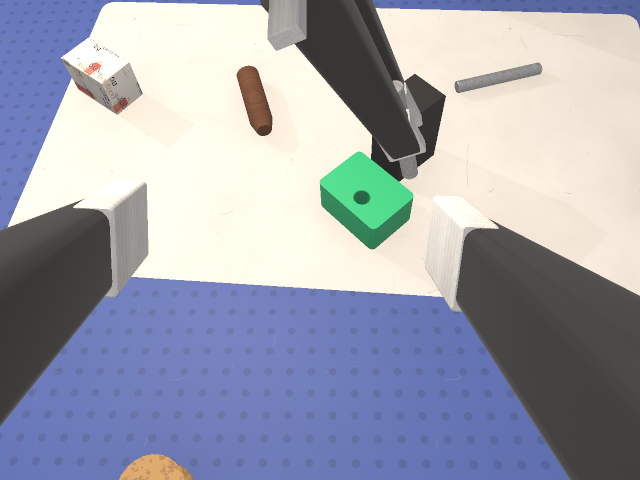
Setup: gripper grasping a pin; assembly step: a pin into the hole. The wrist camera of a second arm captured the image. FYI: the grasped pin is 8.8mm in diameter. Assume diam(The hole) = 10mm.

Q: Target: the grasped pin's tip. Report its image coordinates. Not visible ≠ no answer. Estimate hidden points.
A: (410,173)
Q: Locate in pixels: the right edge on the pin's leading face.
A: (417,173)
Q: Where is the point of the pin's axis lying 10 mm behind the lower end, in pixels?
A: (408,161)
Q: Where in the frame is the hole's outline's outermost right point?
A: (370,198)
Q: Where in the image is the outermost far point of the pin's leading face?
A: (410,167)
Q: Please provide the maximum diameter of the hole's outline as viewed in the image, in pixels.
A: 17 px
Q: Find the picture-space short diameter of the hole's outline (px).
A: 14 px
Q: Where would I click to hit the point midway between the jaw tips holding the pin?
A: (405,138)
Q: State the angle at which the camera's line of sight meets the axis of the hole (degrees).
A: 34°
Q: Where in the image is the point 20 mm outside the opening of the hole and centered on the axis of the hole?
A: (362,177)
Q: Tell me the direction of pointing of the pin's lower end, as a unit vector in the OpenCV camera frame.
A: [0.24, 0.53, 0.81]
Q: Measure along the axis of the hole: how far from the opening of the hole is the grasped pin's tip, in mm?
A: 31 mm
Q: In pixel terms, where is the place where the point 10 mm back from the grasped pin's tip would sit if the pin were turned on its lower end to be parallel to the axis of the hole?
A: (411,162)
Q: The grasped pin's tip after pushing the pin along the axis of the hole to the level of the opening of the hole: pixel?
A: (405,204)
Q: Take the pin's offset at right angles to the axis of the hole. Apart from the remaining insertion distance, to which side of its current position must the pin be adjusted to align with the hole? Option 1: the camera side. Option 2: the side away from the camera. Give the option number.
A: 2
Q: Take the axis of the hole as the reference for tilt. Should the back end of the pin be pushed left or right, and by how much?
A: Right, 12°
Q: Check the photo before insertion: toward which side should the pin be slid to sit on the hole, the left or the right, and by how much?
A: The left, 26 mm
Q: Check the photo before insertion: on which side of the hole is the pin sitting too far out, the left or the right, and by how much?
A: The right, 26 mm
